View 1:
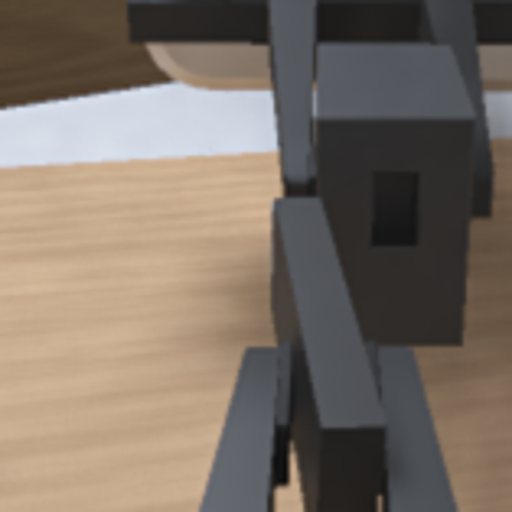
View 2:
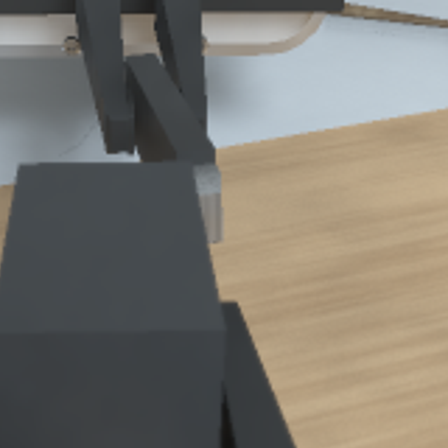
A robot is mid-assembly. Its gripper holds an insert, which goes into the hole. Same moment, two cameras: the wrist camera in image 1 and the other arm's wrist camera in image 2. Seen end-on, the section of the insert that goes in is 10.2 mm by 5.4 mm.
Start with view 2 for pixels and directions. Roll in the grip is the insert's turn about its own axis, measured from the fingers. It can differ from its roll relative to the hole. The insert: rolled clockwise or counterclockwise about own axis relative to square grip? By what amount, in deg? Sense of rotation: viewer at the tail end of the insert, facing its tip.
Clockwise, 3 degrees
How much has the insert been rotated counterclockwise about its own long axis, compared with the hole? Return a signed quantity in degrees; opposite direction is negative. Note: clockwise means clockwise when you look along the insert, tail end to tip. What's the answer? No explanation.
-3
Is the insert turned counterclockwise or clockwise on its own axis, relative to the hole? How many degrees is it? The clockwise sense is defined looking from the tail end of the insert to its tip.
Clockwise, 3 degrees
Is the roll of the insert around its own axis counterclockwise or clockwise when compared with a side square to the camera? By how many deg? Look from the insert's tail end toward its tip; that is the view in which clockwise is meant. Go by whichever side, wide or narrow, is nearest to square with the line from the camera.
Counterclockwise, 24 degrees
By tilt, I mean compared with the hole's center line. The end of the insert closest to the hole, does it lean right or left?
It leans right.
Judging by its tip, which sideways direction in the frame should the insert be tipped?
Left
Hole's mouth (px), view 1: x=394, y=211
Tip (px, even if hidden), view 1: x=289, y=229
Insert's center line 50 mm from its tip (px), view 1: x=346, y=486
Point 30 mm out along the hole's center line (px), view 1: x=409, y=324
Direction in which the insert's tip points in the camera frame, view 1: [-0.13, -0.43, 0.89]
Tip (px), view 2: x=207, y=219
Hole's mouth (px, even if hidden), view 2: x=105, y=254
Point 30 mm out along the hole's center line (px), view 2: x=104, y=156
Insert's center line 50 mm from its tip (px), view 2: x=143, y=96
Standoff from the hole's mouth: 0.75 cm
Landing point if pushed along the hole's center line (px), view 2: x=213, y=247
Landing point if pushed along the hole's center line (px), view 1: x=291, y=205
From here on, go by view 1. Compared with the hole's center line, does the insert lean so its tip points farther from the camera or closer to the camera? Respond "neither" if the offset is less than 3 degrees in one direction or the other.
neither
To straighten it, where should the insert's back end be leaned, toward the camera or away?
It should be leaned toward the camera.
